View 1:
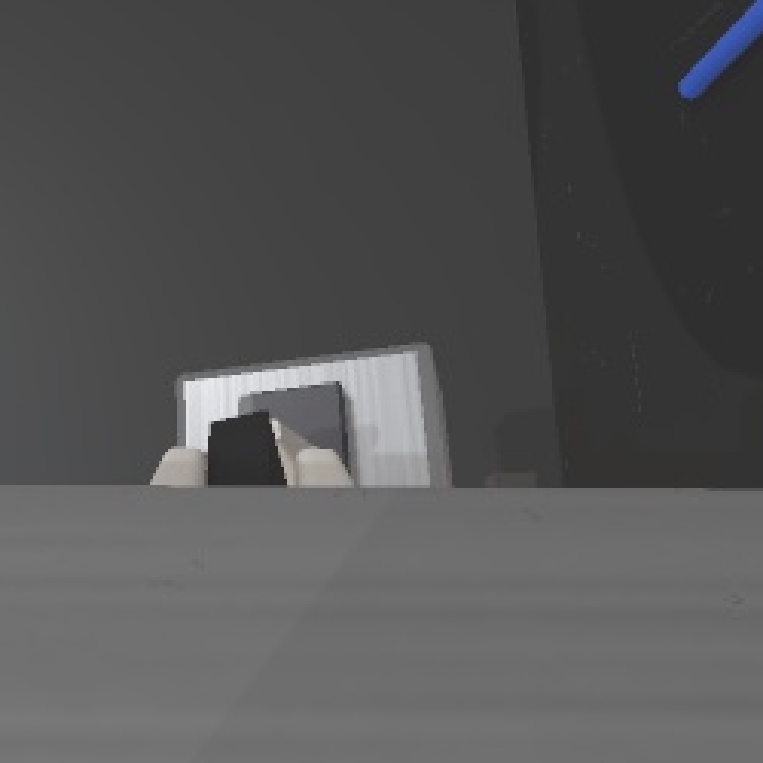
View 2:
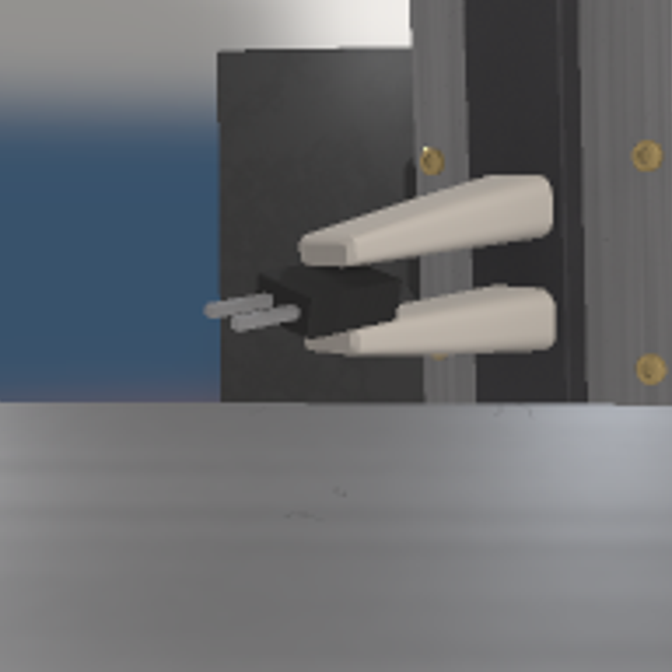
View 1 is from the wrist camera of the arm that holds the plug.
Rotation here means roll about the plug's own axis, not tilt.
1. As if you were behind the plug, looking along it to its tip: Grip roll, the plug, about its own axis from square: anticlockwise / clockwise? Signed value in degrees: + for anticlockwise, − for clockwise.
+15
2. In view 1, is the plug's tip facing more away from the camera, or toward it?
Away
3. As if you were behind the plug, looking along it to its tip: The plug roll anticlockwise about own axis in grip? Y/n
Yes
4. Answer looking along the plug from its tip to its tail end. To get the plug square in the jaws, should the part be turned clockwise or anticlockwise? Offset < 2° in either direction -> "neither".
Anticlockwise
